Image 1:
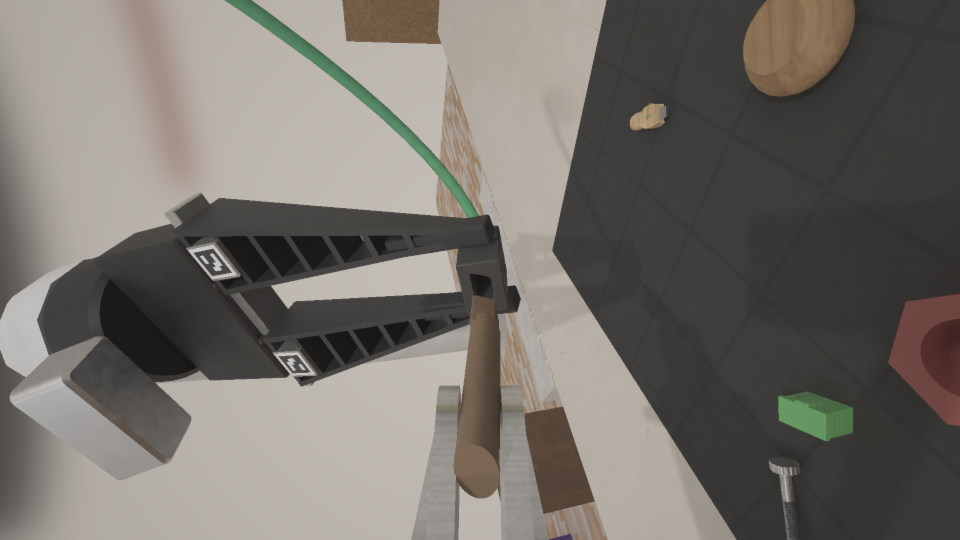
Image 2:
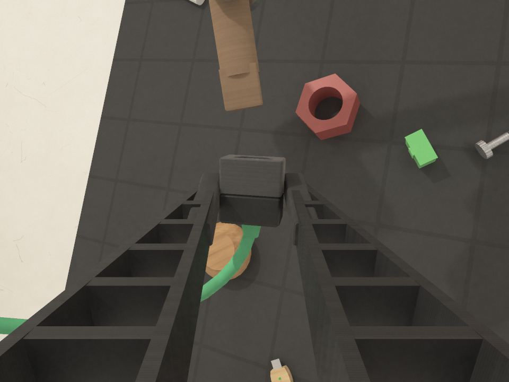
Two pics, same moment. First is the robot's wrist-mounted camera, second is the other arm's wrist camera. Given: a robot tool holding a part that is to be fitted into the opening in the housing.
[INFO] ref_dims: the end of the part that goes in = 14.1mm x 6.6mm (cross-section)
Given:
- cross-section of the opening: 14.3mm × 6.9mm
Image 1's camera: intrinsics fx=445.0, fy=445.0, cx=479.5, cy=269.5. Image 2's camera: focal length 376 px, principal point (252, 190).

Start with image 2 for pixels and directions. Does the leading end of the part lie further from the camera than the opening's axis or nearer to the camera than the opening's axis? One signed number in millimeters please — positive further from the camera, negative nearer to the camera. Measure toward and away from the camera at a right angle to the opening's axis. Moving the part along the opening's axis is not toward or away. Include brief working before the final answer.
Image 2: leading end at (245, 108), opening at (253, 157)
Image 1: leading end at (486, 313), opening at (483, 289)
Let g be the gap along the axis, d the offset away from image 2's camera, and s the offset to the right in image 2
s ≈ -3.7 mm
In image 2 it looks 17.8 mm out along the axis: 1.0 g + 0.09 d = 17.8
In image 1 it looks 1.4 mm across the axis (right is positive): 0.93 d + 0.36 s = 1.4
Solving: g = 17.5 mm, d = 2.9 mm
Answer: 2.9

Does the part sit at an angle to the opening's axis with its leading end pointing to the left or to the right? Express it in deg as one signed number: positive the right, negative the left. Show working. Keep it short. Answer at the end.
Leading end at (245, 108)
30 mm back along its center line: (232, 23)
If it were straight, that would be at (248, 21)
The difference has a component of 16.2 px to the left
At about 2.83 px/mm, that's 16.2 / 2.83 = 5.7 mm
Its rear end leans asin(5.7 / 30) = 11° that way, so its leading end points to the right
Answer: 11

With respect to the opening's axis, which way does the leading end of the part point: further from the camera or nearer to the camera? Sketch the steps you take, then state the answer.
If it were straight, the part would be seen about 92° from end-on
It's seen about 94° from end-on
Its rear end leans 94 - 92 = 2° further from the camera, so its leading end points nearer to the camera
Answer: Nearer

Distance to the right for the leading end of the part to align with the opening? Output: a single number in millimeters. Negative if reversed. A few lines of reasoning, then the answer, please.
Leading end at (245, 108), opening at (253, 157)
Gap along the axis ≈ 17.6 mm
Pushed straight in, it lands at (243, 156)
Its miss has a component of 10.1 px to the left
Scale that way ≈ 2.69 px/mm
Offset = 10.1 / 2.69 = 3.8 mm
Answer: 3.8
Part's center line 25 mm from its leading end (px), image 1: (483, 362)
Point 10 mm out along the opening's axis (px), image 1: (482, 308)
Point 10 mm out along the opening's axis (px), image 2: (255, 130)
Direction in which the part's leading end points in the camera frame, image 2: [0.15, 0.98, 0.14]
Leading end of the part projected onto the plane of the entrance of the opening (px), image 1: (487, 278)
